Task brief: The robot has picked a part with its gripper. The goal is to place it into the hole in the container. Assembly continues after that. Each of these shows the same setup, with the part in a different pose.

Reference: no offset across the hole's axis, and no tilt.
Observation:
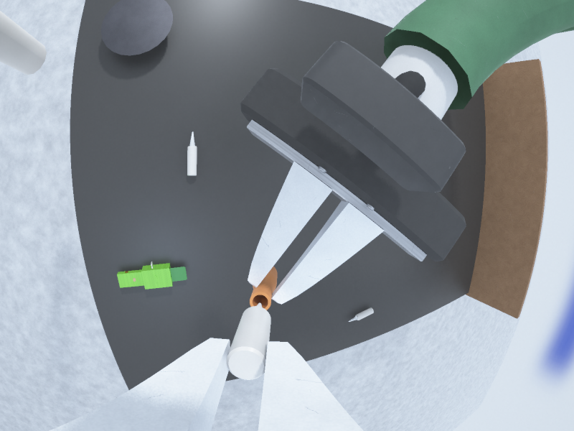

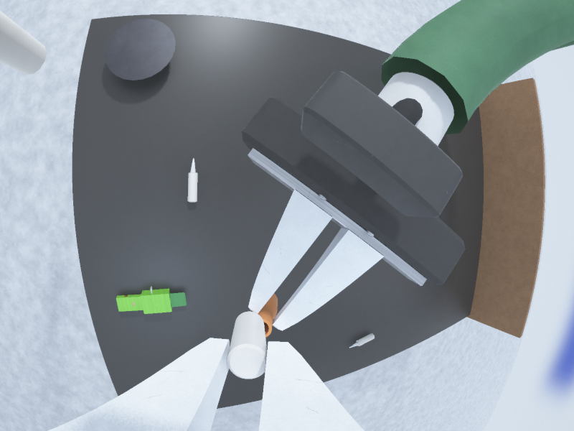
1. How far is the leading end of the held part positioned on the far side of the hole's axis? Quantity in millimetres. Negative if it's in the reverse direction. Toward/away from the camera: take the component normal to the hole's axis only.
-8

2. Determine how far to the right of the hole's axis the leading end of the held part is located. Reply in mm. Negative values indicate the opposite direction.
-9

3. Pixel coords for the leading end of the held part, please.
(250,312)

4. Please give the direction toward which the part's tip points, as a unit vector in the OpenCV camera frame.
[-0.11, 0.07, 0.99]

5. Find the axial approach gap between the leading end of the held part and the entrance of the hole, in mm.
1

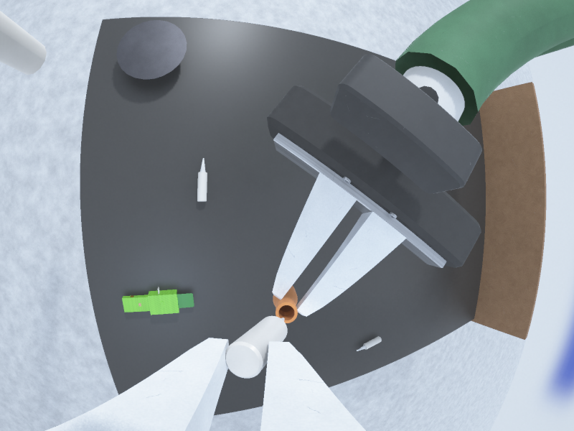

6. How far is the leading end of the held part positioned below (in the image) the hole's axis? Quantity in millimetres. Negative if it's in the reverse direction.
+4

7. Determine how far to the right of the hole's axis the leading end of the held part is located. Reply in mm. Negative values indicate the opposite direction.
-2

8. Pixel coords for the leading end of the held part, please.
(283,319)

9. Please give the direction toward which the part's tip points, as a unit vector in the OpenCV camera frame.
[0.20, 0.13, 0.97]

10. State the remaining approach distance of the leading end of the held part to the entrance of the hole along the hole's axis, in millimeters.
Unclear when looking along the axis: probably 0 to 15 mm. A side view would help.

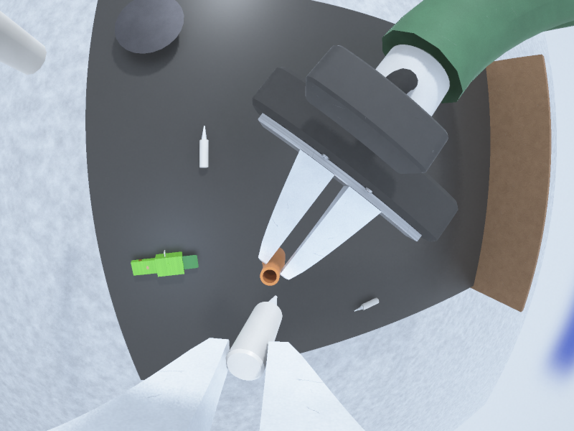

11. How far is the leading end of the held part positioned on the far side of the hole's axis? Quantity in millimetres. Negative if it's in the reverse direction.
+4

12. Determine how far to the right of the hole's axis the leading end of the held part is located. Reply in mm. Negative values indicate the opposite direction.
+6

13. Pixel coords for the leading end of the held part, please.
(275,296)

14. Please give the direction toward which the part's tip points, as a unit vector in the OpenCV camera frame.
[0.13, -0.11, 0.99]

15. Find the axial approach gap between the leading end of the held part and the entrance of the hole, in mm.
24

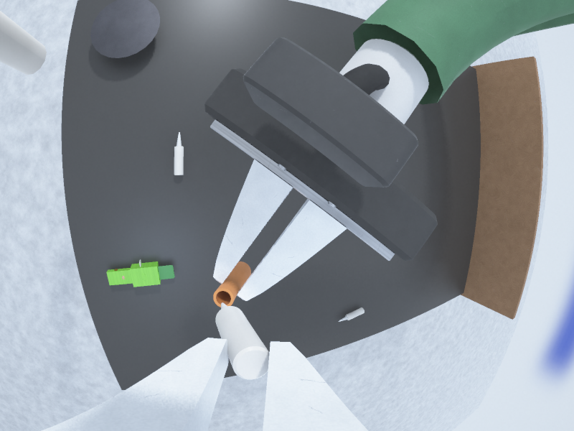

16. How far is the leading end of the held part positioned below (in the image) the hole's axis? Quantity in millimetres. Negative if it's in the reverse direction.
+1

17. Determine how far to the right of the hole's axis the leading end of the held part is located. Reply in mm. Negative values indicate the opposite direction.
+1

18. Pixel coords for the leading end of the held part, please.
(222,304)

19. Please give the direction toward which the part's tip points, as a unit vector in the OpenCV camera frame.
[-0.38, -0.03, 0.93]

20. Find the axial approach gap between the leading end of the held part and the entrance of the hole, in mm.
9

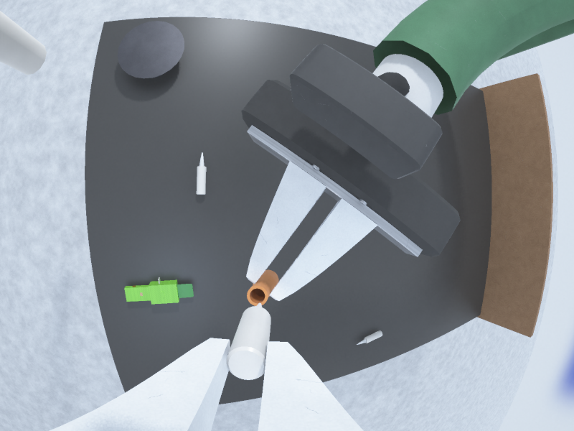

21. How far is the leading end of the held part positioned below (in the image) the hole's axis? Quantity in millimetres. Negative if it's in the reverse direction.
+3

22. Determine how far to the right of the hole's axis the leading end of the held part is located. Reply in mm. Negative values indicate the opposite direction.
+2

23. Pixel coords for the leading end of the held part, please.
(259,304)

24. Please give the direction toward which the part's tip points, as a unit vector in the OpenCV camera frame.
[-0.02, -0.02, 1.00]

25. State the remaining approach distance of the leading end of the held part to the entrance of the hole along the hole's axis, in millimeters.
Unclear when looking along the axis: probably 5 to 22 mm. A side view would help.

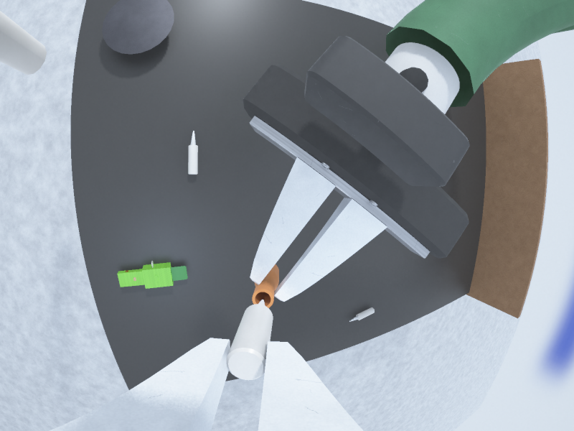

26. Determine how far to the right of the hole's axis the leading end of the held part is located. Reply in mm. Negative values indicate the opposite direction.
0

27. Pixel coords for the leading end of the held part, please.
(262,300)

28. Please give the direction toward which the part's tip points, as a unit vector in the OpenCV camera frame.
[0.01, -0.06, 1.00]

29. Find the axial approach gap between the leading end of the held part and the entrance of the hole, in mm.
3

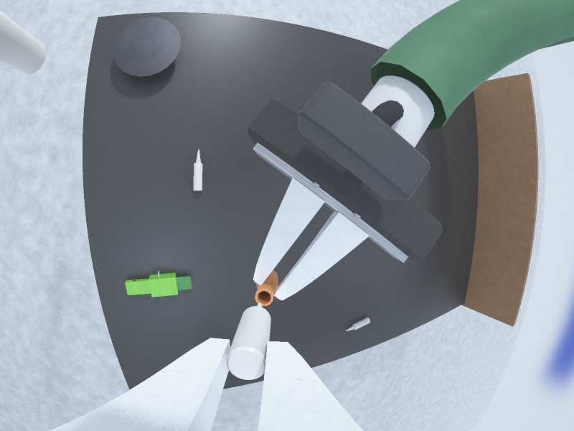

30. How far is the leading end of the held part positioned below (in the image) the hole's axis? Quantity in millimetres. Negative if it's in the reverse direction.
-4

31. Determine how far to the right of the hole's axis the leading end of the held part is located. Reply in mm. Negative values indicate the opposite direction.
-1

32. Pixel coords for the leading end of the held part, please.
(259,304)

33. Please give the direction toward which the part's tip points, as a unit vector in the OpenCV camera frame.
[-0.02, -0.02, 1.00]

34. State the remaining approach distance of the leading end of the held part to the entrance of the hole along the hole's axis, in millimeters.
Unclear from this far: probably 27 to 47 mm. A closer look would help.
